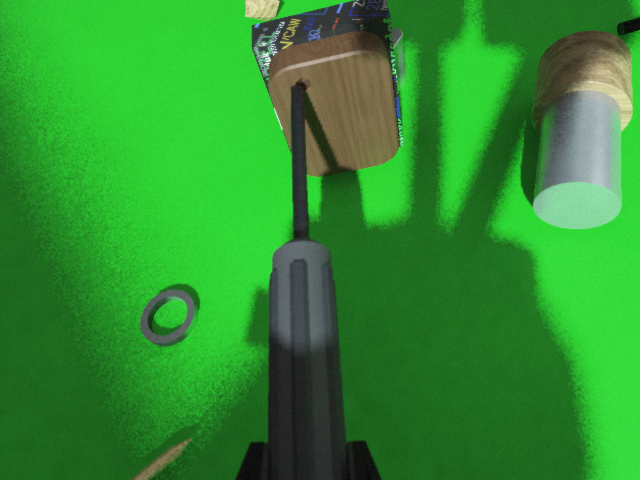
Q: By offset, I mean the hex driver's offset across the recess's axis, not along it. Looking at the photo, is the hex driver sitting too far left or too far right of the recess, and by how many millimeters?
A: Too far left, 2.7 mm

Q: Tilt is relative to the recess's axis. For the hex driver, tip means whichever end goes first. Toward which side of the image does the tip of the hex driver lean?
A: Right

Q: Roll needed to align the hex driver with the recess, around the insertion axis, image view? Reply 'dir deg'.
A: ccw 13
